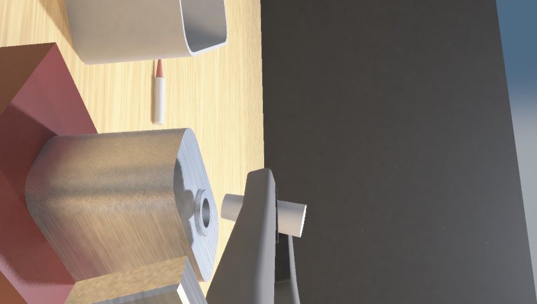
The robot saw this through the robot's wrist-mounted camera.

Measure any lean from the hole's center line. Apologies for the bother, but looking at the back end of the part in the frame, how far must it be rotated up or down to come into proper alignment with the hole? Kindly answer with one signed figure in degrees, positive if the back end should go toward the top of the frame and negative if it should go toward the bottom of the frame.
+13°
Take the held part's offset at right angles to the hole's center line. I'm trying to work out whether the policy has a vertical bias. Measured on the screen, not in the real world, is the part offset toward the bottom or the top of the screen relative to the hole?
Top
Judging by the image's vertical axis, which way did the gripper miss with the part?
Up
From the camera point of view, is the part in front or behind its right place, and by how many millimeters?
In front, 6.7 mm
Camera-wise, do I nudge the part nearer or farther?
farther
